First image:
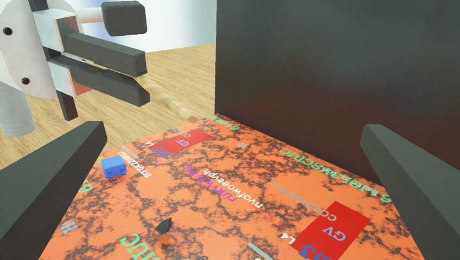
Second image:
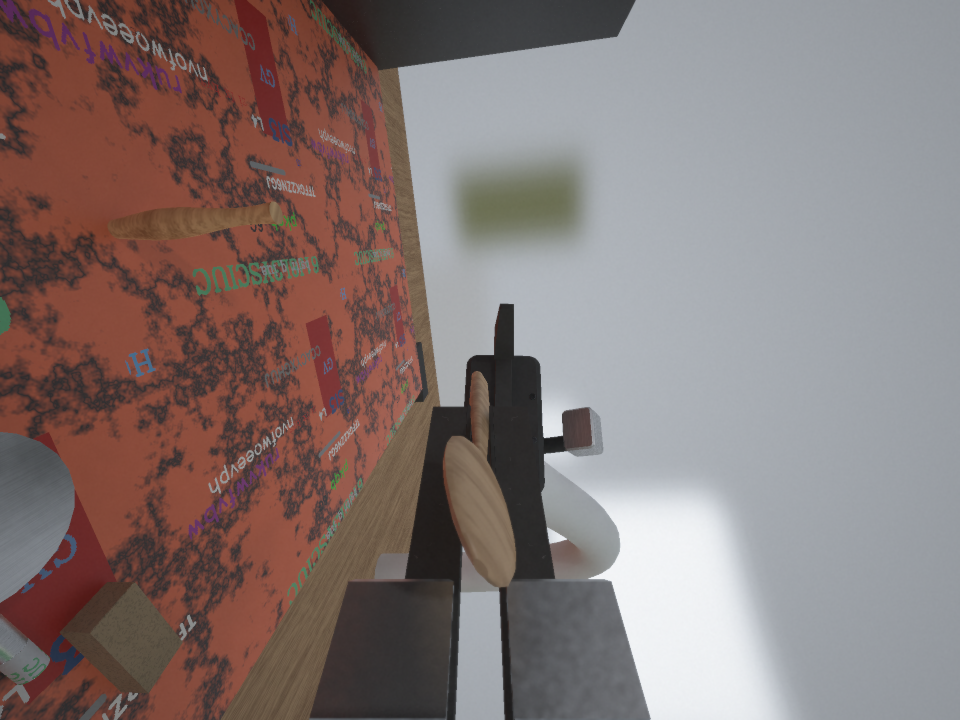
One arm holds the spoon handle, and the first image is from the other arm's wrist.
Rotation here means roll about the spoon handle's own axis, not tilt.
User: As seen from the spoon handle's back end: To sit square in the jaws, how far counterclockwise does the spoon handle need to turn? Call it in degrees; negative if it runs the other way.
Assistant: -31
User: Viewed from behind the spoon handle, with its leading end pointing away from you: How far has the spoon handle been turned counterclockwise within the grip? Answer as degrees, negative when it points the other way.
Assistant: 31
